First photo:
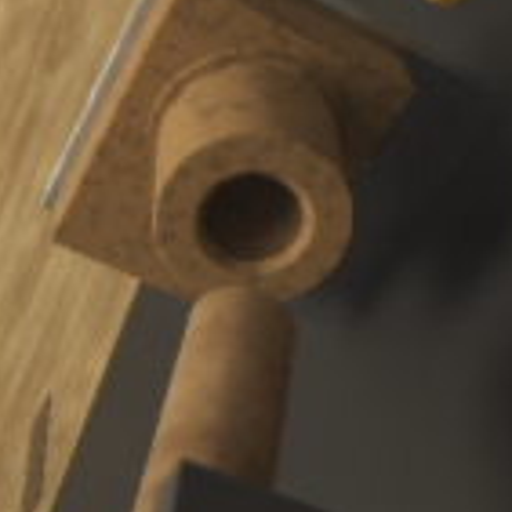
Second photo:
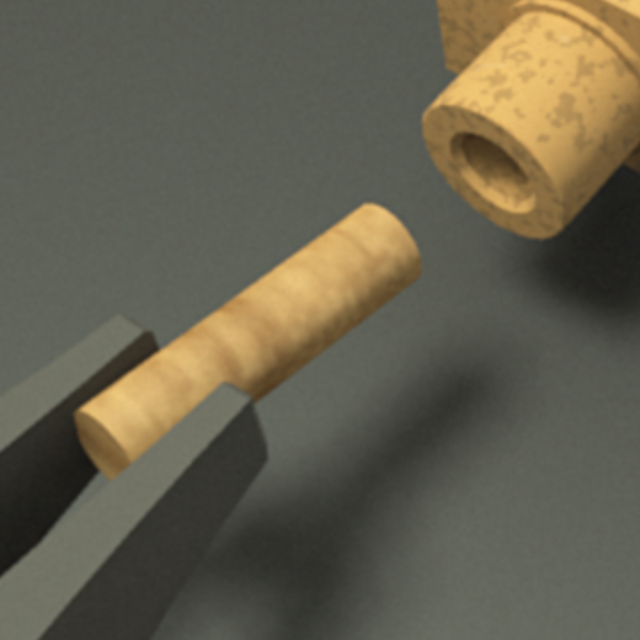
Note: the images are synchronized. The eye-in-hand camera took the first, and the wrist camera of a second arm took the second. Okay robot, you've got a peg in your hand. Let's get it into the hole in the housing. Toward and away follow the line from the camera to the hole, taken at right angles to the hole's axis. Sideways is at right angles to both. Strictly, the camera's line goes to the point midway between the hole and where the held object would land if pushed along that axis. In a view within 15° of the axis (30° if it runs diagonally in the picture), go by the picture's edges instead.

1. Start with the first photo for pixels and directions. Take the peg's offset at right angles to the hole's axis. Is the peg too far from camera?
Yes
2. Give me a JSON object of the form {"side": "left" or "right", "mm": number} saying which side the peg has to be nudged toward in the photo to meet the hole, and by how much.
{"side": "right", "mm": 2.8}
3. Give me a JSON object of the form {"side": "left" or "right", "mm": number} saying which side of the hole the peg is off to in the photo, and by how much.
{"side": "left", "mm": 2.8}
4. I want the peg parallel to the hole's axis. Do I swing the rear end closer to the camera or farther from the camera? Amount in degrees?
1 degree closer
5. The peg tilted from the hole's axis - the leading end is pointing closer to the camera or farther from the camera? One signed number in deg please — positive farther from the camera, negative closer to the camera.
-1
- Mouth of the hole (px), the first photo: [253, 224]
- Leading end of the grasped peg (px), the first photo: [242, 330]
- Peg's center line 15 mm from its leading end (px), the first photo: [227, 400]
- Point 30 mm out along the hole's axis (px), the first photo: [263, 339]
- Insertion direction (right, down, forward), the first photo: [-0.01, -0.62, 0.79]
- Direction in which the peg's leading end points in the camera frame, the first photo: [0.16, -0.63, 0.76]
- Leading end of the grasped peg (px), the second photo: [389, 243]
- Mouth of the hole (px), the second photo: [492, 172]
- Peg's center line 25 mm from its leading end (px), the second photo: [276, 327]
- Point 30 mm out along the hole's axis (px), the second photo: [381, 292]
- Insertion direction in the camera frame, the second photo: [0.56, -0.62, 0.55]
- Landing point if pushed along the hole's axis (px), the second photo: [468, 159]
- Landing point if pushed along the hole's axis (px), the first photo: [238, 250]
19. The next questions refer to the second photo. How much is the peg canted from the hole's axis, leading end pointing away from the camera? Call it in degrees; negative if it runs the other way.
4
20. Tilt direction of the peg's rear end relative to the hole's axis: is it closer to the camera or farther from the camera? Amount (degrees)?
4 degrees closer
